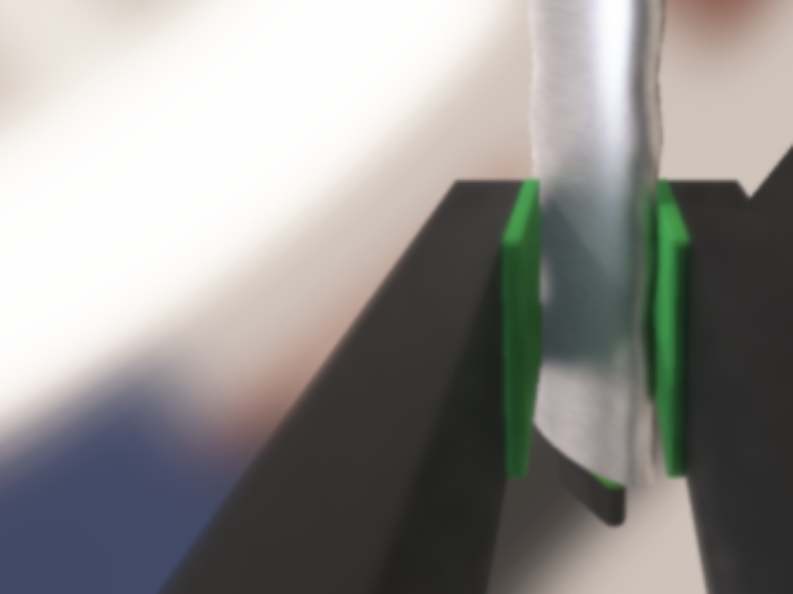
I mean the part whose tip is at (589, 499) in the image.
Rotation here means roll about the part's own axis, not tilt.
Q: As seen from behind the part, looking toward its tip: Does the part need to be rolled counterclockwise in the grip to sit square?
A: No

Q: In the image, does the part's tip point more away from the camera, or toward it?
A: Away
